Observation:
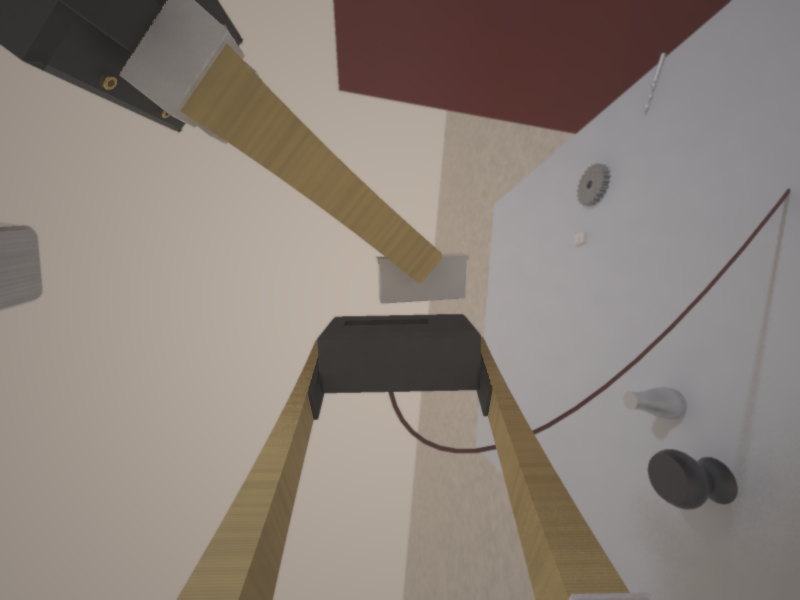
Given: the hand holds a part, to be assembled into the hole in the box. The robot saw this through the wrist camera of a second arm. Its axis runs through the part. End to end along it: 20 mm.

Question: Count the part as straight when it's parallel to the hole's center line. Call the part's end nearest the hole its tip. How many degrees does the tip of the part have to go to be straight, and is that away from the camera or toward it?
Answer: 4°, toward the camera

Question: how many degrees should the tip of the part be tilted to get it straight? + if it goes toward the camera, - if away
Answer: +4°

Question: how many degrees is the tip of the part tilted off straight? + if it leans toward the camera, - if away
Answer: -4°

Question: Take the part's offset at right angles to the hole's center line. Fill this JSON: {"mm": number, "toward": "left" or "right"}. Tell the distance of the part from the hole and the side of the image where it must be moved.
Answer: {"mm": 16, "toward": "left"}

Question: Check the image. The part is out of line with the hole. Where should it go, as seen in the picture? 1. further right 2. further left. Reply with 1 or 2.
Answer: 2

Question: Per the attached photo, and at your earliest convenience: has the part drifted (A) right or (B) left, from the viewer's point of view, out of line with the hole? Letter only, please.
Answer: A
